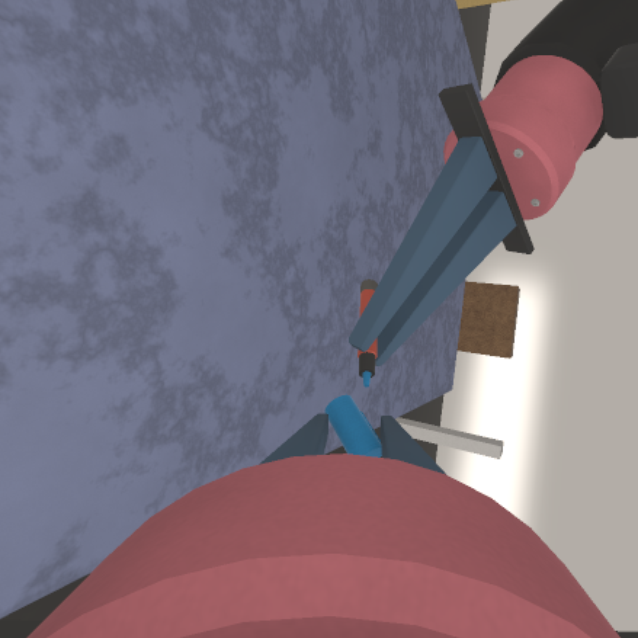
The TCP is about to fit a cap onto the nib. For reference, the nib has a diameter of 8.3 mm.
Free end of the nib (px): x=366, y=385
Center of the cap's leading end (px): x=338, y=405
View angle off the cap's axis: 62 degrees
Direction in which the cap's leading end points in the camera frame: [-0.52, -0.62, 0.59]
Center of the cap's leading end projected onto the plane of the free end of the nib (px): x=339, y=386
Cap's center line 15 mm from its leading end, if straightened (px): x=335, y=437
